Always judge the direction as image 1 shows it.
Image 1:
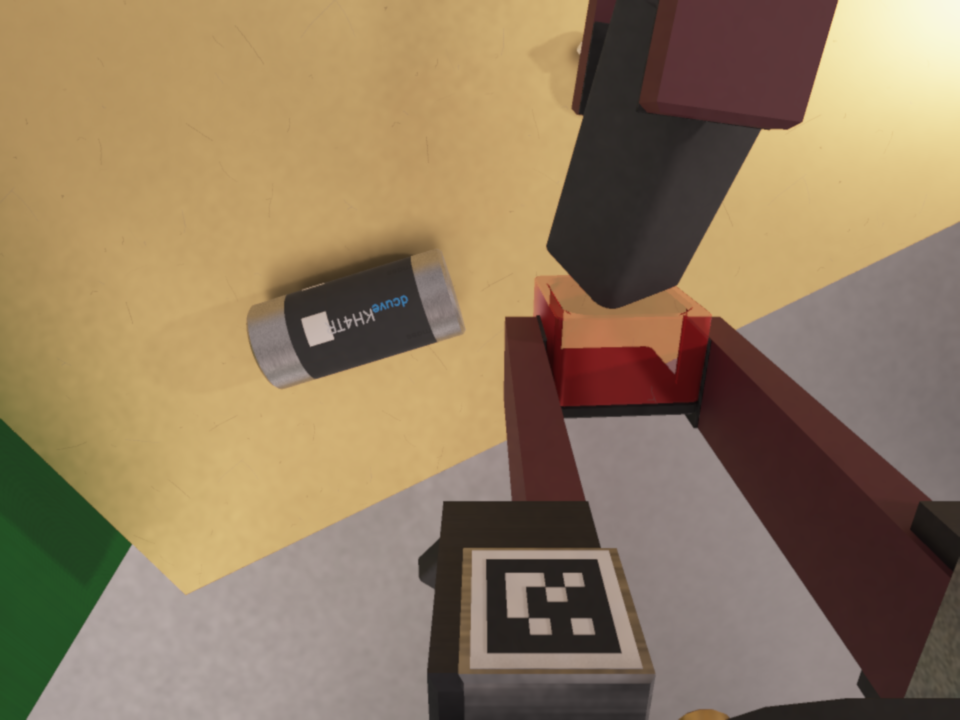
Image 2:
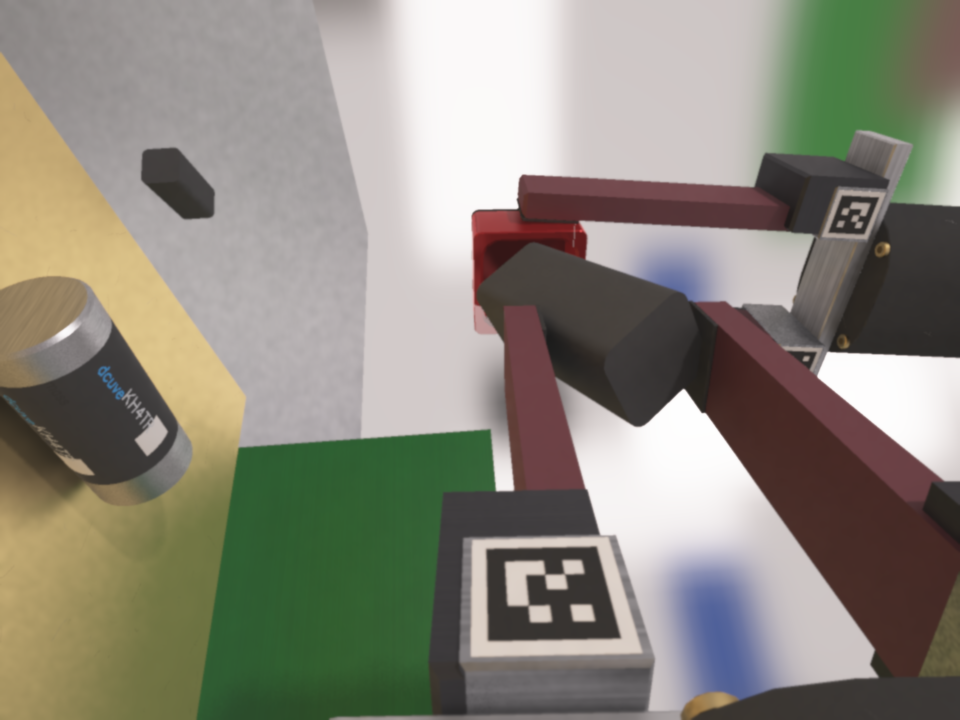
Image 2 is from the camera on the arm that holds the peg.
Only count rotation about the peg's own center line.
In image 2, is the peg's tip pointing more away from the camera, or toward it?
Away
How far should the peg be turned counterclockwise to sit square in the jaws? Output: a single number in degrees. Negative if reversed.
-30.2
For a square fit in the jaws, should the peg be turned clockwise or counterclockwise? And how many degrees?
30.2 degrees clockwise
